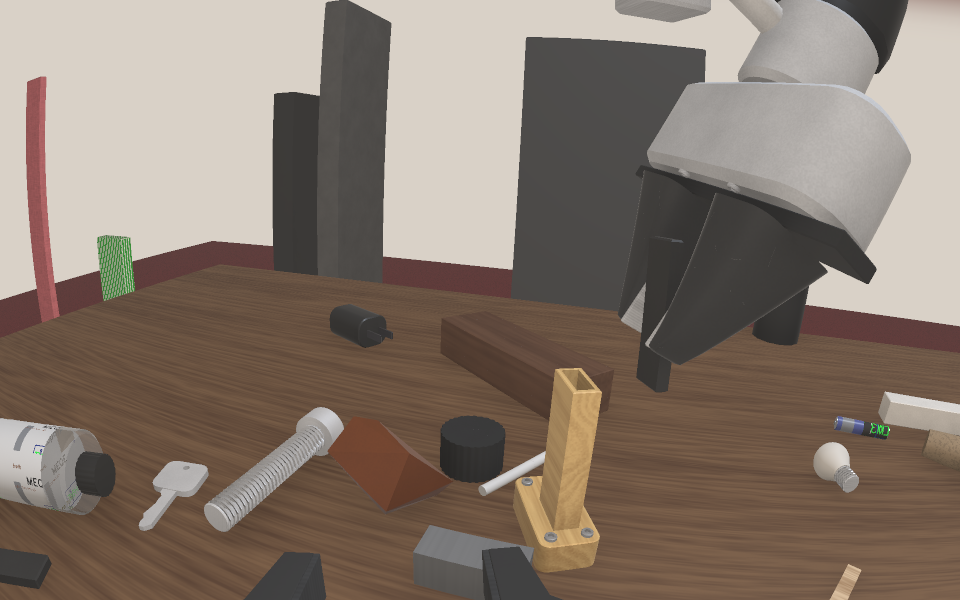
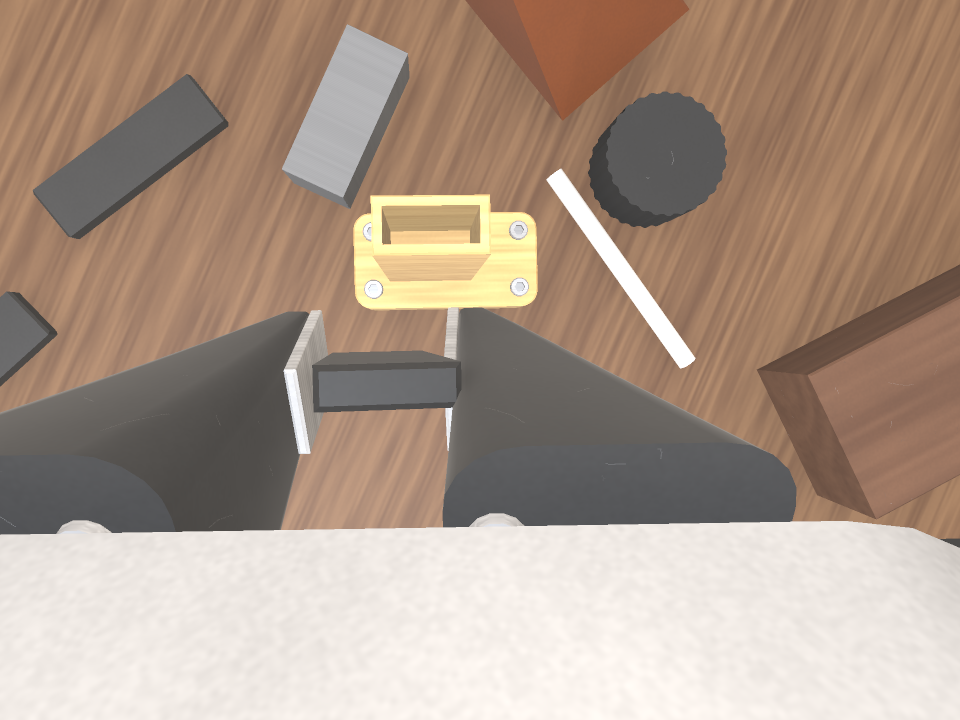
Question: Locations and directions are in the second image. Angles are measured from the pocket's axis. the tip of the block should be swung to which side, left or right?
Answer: right
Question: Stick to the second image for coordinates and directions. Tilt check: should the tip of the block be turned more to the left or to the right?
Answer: right
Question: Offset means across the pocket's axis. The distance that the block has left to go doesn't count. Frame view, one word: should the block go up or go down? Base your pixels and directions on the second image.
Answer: up
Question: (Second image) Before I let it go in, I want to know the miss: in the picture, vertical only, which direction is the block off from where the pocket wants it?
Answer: Down
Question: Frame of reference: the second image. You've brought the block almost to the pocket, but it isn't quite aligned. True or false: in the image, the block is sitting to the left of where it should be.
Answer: True
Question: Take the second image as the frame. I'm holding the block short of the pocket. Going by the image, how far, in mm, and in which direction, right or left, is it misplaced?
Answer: 10.4 mm, left
